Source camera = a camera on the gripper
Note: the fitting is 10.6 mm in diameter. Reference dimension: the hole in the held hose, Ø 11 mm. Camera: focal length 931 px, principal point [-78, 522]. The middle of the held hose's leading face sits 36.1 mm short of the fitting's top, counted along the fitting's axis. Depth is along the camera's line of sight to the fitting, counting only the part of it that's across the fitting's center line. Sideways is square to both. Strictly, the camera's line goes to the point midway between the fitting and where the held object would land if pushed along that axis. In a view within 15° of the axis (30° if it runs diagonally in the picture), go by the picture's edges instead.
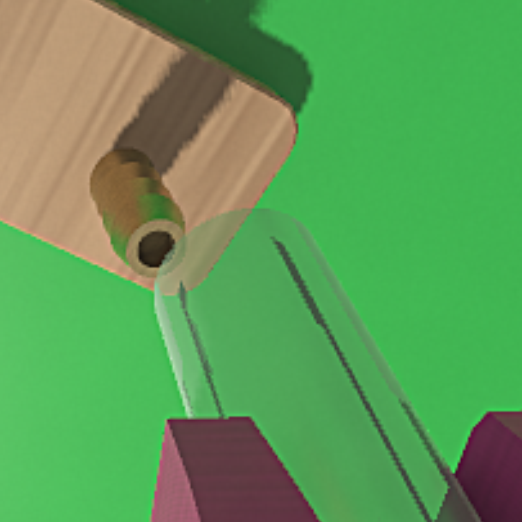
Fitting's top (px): [156, 249]
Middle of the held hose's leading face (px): [235, 283]
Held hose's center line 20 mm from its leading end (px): [288, 405]
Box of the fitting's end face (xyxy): [126, 219, 186, 277]
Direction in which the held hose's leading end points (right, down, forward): [0.01, -0.70, 0.71]
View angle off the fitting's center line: 25 degrees
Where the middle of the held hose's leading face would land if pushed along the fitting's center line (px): [163, 168]
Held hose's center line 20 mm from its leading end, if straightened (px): [298, 382]

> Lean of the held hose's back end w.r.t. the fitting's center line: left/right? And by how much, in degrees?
Left, 4 degrees

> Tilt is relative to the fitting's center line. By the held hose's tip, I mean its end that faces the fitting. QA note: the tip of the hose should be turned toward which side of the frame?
Left

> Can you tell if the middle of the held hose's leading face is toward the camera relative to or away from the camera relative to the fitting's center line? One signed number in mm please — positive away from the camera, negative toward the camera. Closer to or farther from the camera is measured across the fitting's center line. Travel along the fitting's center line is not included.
-9.2

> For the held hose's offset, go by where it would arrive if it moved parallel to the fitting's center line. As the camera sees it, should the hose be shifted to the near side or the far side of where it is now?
the far side

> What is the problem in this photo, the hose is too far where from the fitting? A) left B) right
B

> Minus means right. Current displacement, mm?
-5.6 mm

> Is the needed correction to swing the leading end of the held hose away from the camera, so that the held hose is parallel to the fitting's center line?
Yes

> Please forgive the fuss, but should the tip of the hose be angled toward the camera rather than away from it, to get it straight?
No
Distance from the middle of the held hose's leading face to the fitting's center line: 10.8 mm
